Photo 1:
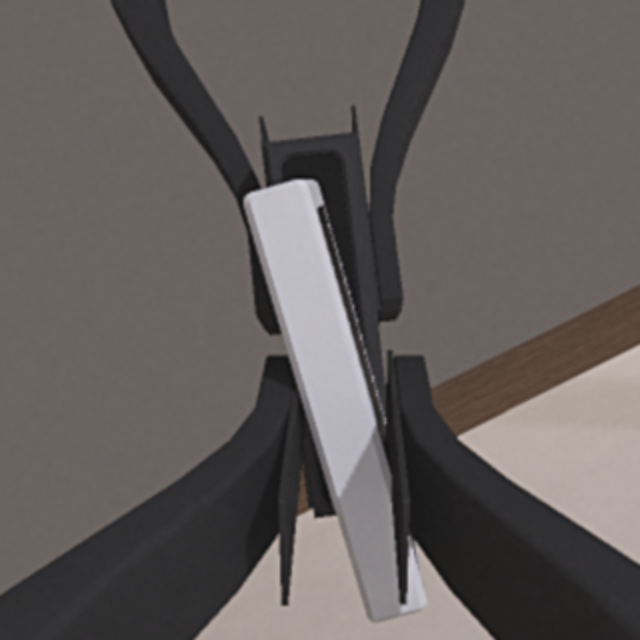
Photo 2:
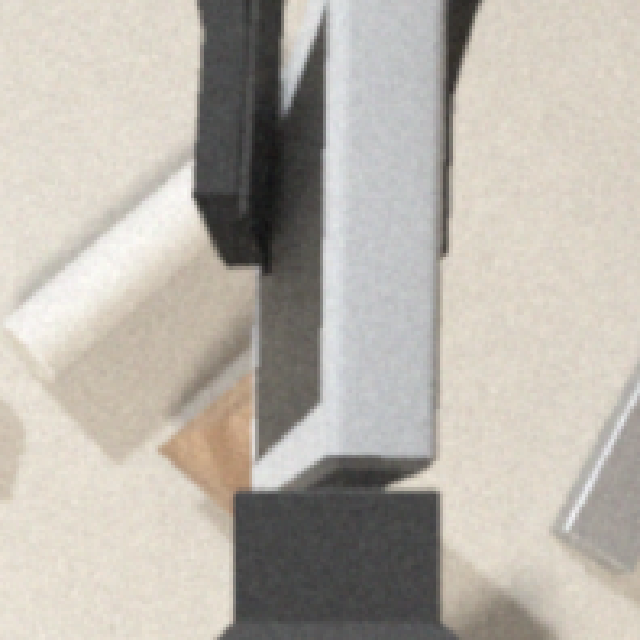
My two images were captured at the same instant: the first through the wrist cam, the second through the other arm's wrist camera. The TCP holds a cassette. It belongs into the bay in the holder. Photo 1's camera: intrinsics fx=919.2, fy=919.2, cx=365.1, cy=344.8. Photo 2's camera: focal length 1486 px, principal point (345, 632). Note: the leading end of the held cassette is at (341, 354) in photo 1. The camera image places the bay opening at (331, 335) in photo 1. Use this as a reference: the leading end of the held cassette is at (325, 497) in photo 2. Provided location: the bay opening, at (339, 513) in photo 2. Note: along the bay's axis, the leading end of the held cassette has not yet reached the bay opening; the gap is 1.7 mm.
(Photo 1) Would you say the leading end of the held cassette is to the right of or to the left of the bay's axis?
right

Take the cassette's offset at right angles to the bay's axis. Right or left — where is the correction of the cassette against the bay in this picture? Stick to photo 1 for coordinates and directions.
Left

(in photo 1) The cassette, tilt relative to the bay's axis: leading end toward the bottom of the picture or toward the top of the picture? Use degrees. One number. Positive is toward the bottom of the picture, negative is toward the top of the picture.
-1

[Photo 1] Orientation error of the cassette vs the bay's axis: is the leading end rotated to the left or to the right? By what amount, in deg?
right, 1 deg

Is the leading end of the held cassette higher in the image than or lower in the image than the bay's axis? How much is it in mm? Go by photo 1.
lower, 3.1 mm

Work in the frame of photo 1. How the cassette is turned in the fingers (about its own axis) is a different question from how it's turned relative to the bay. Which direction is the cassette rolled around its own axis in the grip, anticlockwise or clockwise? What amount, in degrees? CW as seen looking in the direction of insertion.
anticlockwise, 16 deg

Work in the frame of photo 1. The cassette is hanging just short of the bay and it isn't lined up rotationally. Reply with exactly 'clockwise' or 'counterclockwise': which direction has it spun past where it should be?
counterclockwise

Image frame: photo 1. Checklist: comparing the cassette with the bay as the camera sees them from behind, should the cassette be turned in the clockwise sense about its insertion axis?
Yes
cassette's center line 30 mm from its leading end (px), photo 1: (339, 395)
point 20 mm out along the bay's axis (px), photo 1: (331, 355)
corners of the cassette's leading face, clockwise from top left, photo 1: (275, 195), (312, 185), (403, 504), (368, 513)
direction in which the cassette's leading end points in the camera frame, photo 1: [-0.02, -0.18, 0.98]
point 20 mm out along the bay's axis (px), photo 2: (339, 285)
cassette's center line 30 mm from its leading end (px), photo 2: (331, 163)
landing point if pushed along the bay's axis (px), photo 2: (325, 515)
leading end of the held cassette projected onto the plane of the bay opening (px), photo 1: (341, 353)

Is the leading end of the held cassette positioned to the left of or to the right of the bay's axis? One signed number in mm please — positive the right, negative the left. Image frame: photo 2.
-1.2
